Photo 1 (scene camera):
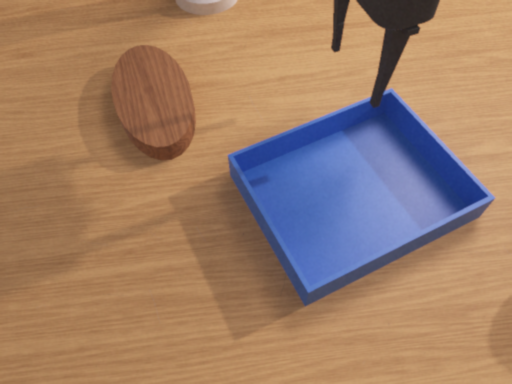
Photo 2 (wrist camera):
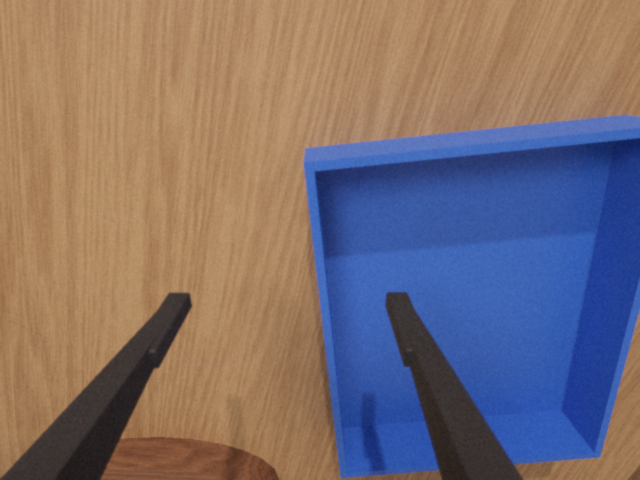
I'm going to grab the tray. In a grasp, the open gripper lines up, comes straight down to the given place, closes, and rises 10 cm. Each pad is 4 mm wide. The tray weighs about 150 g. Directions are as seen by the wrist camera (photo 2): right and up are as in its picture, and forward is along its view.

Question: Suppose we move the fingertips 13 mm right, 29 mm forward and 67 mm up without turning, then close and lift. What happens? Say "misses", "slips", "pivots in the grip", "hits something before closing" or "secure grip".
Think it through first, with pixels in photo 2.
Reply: Open fingertips: [241, 143] and [403, 144]
Their height above the table: 11 mm
Way in: a finger hits the tray at [416, 159].
Answer: hits something before closing

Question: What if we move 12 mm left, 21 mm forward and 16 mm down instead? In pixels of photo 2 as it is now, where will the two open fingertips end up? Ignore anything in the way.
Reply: [180, 329] and [350, 329]

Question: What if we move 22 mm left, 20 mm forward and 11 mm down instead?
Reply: [157, 317] and [327, 317]
